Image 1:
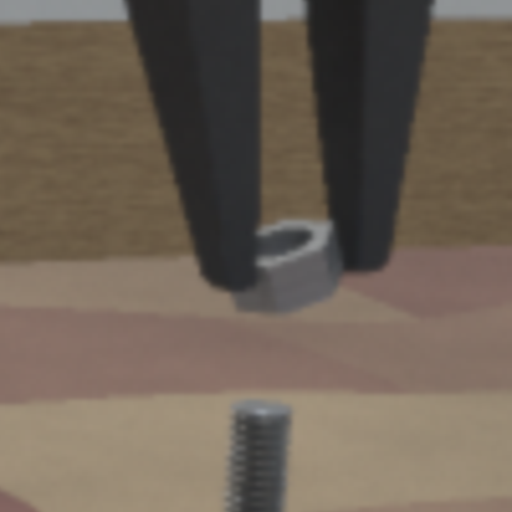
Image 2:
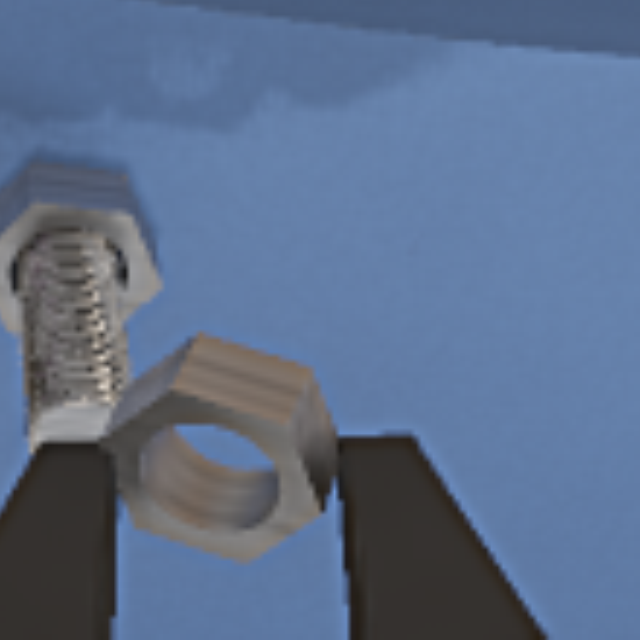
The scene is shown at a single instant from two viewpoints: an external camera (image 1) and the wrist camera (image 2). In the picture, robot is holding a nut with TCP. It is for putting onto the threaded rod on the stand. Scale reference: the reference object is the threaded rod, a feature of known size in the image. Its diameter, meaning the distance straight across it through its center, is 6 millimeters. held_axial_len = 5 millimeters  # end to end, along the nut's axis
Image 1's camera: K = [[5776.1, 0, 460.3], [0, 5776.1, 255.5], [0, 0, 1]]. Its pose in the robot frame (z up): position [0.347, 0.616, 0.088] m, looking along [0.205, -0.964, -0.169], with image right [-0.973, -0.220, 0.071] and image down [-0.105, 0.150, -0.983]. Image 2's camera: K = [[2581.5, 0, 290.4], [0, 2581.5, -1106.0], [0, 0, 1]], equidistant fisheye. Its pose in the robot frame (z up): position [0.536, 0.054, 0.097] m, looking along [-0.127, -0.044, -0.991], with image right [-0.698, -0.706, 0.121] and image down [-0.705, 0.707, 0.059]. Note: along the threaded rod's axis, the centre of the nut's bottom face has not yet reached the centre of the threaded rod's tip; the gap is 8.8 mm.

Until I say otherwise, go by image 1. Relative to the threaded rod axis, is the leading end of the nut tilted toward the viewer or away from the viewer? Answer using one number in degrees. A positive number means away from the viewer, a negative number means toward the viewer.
12.4

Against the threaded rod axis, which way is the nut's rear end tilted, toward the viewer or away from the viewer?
toward

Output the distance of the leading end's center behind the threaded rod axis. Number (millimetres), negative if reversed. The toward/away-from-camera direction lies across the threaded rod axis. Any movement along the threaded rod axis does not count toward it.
11

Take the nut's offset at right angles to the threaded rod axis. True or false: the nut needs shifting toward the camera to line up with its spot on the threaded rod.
True

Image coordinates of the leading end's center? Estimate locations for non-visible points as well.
(290, 292)

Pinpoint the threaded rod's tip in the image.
(261, 406)

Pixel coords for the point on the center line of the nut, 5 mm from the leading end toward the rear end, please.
(278, 244)

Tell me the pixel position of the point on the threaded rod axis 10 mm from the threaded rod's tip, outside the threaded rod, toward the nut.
(268, 298)

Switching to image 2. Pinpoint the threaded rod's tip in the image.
(83, 443)

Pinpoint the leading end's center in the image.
(237, 416)

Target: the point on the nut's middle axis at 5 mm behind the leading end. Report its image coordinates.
(209, 477)

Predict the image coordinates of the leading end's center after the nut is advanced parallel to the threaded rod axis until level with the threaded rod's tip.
(219, 318)

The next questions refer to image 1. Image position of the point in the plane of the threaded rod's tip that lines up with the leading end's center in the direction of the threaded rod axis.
(284, 385)

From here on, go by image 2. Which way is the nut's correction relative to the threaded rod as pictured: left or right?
Left

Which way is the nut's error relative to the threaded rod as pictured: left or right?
Right
